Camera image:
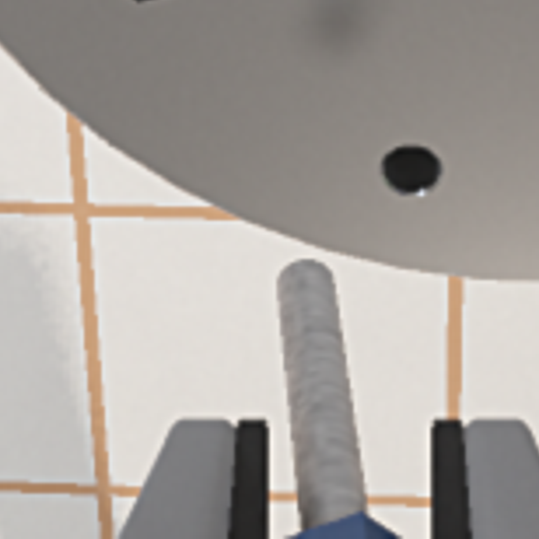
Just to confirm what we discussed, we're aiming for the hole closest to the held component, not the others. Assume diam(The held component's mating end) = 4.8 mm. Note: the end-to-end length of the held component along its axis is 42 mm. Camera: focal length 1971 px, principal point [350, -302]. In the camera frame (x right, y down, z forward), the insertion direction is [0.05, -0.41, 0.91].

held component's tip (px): [305, 284]
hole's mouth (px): [411, 170]
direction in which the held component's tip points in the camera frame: [-0.09, -0.30, 0.95]
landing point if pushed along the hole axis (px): [320, 144]
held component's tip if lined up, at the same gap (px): [405, 313]

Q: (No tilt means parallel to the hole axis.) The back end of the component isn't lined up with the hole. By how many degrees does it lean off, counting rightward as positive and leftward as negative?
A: +8°

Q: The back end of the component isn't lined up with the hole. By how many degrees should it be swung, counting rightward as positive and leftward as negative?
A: -8°

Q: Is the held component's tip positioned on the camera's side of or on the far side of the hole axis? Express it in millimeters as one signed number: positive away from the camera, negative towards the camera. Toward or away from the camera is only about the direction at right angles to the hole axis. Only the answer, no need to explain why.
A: -2.1

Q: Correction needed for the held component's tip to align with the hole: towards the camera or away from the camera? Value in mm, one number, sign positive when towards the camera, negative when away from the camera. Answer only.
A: -2.1

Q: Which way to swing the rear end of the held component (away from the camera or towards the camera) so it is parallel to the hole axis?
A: away
